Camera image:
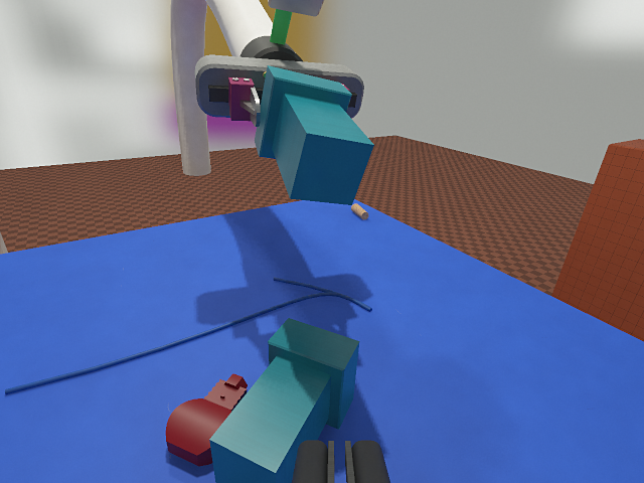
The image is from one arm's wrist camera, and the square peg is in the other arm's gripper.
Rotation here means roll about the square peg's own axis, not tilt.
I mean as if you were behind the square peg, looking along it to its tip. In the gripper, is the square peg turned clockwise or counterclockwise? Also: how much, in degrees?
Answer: 8 degrees counterclockwise

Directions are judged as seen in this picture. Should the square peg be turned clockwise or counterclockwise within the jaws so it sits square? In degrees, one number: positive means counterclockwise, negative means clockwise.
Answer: 8
